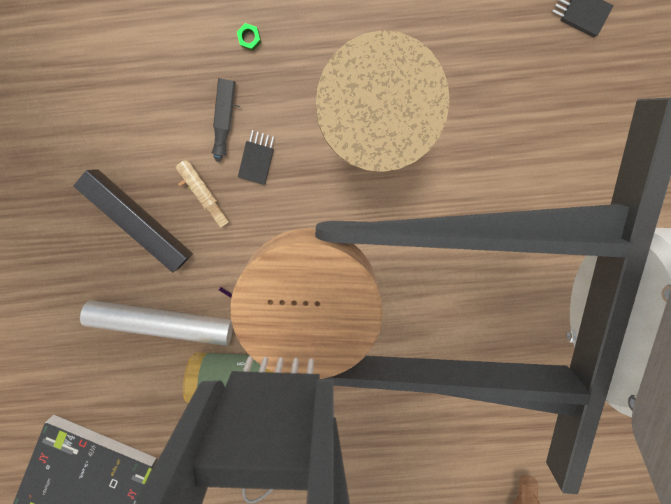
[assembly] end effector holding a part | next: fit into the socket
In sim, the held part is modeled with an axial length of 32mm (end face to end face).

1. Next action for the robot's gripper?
It's lined up and straight, so slide it straight in.
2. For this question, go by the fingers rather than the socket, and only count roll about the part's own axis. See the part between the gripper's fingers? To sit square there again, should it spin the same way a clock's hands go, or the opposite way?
It should spin the opposite way to a clock's hands, by 3°.
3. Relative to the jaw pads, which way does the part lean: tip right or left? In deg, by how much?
0°
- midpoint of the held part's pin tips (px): (280, 360)
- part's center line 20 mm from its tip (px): (266, 422)
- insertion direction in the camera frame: [0.00, -0.32, 0.95]
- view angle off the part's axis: 34°
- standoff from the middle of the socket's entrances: 30 mm
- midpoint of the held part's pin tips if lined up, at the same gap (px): (281, 360)
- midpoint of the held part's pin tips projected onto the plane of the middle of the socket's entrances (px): (293, 303)
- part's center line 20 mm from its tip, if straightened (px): (266, 421)
